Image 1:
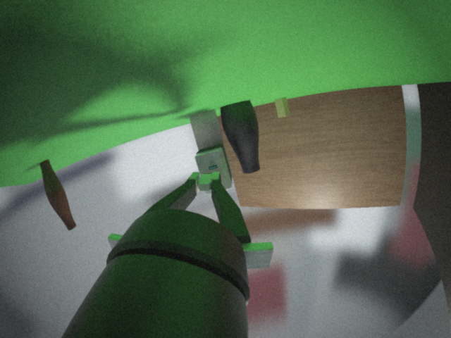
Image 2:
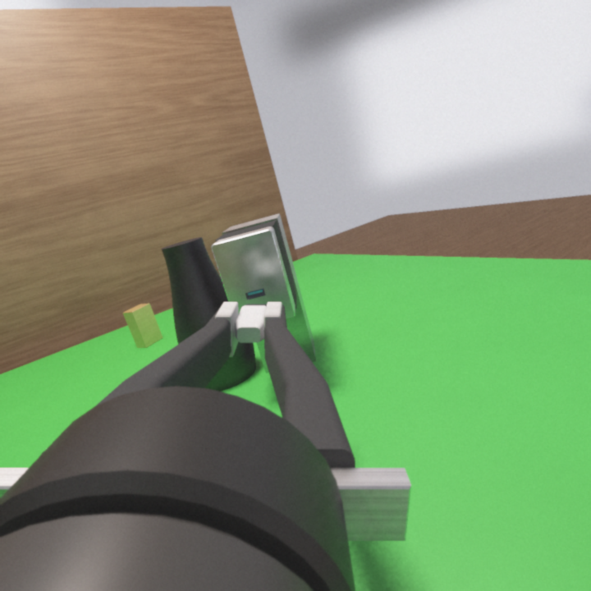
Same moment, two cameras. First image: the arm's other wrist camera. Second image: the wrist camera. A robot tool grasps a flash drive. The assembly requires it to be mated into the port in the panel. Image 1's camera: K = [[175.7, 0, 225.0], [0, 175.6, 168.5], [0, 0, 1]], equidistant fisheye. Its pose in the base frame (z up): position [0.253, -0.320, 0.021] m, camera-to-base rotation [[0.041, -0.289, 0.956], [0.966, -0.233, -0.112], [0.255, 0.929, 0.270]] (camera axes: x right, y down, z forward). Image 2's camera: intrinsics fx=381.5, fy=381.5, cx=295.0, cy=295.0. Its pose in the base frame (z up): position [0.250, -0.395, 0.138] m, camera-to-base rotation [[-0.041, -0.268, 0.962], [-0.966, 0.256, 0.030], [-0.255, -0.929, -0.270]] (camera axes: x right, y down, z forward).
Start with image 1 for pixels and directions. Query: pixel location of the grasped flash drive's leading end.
(207, 174)
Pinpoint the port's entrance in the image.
(213, 167)
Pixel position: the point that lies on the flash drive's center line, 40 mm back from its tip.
(204, 187)
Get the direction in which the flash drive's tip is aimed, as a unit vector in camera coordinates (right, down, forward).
[0.00, -0.28, 0.96]
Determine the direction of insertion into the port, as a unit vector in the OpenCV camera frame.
[0.00, -0.28, 0.96]
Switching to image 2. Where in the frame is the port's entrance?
(255, 294)
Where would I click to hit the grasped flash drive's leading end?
(257, 307)
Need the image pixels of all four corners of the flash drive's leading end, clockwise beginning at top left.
(246, 303), (267, 303), (268, 311), (246, 311)
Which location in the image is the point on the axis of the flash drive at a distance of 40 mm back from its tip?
(248, 334)
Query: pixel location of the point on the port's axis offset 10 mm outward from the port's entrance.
(253, 298)
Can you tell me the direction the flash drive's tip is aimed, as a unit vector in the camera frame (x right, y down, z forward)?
[0.00, -0.28, 0.96]
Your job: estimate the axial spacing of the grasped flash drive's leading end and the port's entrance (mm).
30.8 mm
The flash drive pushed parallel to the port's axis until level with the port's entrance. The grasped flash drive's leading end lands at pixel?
(261, 292)
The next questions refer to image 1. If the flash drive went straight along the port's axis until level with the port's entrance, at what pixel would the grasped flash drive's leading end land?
(210, 167)
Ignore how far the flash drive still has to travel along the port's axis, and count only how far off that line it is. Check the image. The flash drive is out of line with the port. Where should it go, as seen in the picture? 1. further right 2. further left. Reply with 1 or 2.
1
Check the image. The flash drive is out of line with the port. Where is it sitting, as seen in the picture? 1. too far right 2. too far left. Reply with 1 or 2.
2
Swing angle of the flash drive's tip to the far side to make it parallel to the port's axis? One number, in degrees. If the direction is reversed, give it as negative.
0
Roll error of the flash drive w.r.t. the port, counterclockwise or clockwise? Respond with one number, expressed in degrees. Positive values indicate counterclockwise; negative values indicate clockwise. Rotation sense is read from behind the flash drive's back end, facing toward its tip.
-15
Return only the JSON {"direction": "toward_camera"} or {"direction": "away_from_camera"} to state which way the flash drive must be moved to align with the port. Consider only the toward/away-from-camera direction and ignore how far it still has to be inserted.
{"direction": "toward_camera"}
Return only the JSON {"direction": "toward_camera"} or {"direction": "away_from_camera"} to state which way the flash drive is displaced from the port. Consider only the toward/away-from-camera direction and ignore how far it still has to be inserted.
{"direction": "away_from_camera"}
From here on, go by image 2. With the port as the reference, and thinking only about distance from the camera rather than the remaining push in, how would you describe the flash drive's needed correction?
Further from the camera
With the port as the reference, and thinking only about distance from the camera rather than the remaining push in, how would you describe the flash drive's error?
Closer to the camera than the target
